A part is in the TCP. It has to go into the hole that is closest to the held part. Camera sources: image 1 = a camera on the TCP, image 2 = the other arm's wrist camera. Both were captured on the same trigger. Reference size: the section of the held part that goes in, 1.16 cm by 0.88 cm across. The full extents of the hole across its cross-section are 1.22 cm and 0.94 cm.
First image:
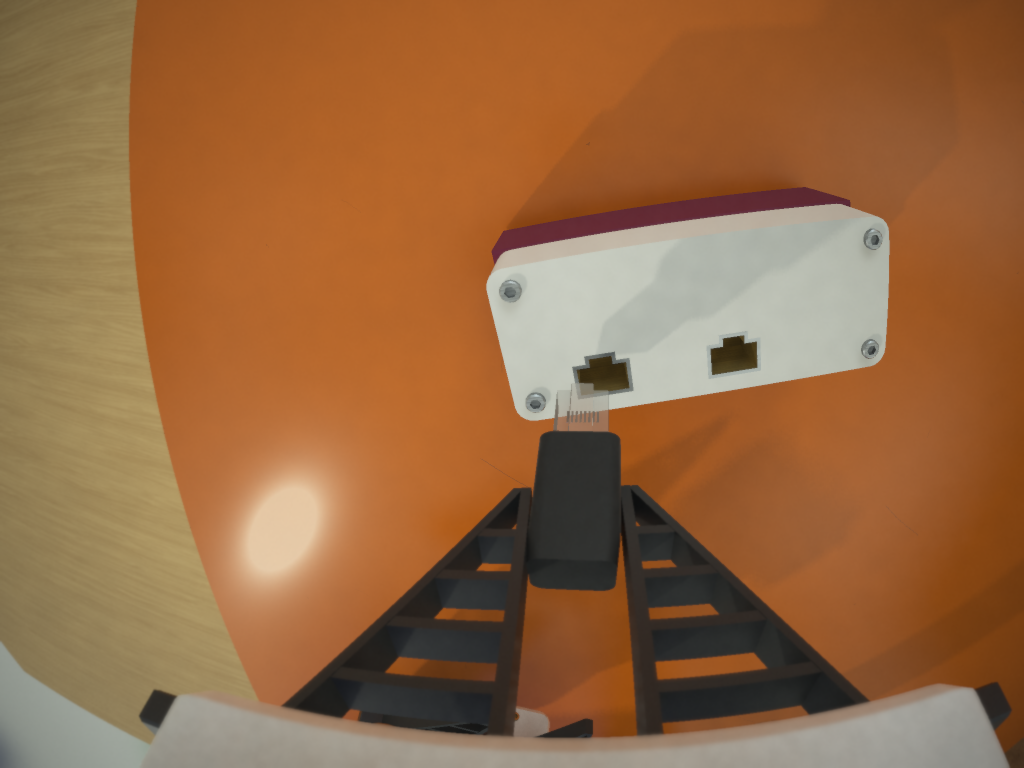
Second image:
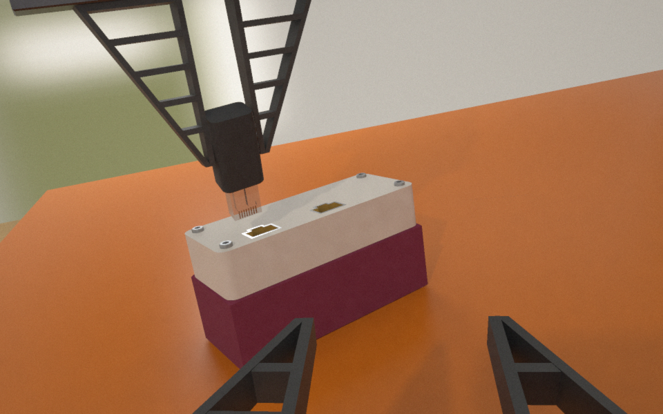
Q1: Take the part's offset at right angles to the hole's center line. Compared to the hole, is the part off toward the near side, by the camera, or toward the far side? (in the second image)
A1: Toward the near side, 2 mm.
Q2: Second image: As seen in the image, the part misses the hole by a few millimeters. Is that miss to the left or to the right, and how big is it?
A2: To the left, 5 mm
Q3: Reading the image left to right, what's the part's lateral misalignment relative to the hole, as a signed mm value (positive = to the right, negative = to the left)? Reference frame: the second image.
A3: -5 mm
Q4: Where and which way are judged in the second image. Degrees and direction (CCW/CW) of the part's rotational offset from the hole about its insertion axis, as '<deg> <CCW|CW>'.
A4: 8 CW
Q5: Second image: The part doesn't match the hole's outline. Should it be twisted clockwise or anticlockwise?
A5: anticlockwise
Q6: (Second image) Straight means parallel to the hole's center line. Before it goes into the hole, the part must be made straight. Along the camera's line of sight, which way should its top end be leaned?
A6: Away from the camera
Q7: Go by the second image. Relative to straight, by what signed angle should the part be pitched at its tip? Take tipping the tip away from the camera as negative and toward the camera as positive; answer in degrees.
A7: +18°
